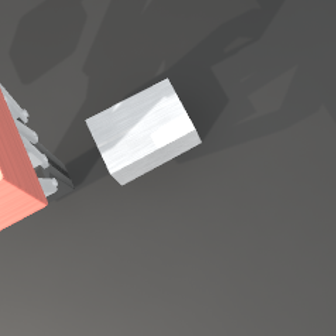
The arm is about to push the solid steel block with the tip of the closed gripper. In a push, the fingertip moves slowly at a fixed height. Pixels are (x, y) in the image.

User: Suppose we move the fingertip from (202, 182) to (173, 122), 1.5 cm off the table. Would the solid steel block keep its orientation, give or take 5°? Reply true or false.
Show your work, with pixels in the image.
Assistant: In the image, it goes mostly up.
The center of mass is at (145, 131).
The push's line passes right of the center of mass.
Pushing up, right of the center of mass, turns it counterclockwise.
Answer: false
